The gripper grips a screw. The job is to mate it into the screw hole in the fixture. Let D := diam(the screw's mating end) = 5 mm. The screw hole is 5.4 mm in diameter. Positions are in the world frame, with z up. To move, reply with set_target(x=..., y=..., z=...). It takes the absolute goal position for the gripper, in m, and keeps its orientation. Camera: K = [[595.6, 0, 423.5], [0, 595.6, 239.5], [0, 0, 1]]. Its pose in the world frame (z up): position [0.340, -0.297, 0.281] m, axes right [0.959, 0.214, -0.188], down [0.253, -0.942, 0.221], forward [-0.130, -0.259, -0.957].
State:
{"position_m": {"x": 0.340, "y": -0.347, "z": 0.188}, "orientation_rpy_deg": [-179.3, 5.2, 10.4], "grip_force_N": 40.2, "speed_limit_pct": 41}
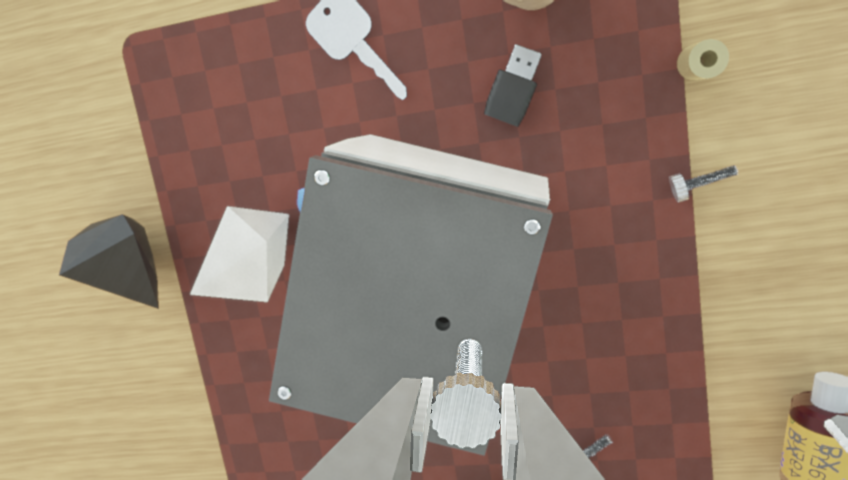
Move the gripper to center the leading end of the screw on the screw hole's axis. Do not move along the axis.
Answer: set_target(x=0.335, y=-0.375, z=0.188)
